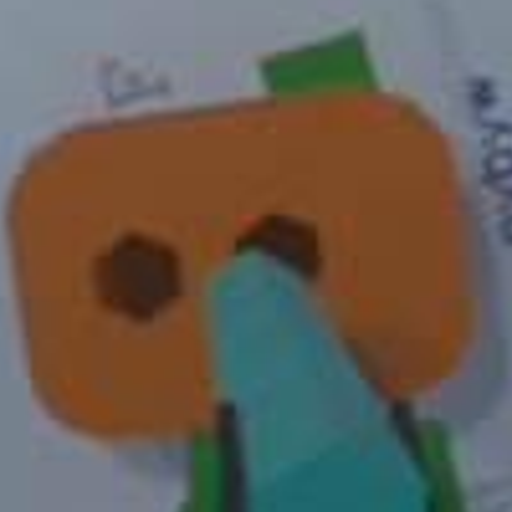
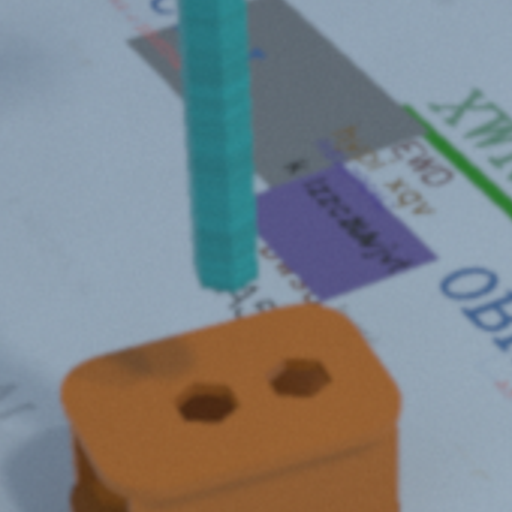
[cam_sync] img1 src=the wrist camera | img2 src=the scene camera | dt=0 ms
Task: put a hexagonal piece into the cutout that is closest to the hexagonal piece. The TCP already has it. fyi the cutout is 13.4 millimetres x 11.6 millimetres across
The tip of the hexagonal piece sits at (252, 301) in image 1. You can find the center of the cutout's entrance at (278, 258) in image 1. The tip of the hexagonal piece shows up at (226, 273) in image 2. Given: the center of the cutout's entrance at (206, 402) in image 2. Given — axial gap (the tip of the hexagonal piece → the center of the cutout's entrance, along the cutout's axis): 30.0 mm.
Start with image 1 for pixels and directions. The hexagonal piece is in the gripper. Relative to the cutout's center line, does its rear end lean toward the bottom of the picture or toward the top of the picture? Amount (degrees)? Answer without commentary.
Up, 1°

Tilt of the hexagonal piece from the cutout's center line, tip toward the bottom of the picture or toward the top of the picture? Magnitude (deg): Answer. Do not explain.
Down, 1°

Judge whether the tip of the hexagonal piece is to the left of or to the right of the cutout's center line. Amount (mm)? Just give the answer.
Left, 5 mm

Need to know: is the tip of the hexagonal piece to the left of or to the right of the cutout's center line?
Left
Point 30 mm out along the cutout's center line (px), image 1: (294, 297)
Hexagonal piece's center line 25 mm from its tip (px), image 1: (267, 342)
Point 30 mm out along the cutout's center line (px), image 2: (200, 278)
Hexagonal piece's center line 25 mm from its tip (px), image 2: (220, 163)
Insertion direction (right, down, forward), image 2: [0.06, 0.77, 0.64]
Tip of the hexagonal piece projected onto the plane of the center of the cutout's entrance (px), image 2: (231, 397)
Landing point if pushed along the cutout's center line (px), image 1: (242, 261)
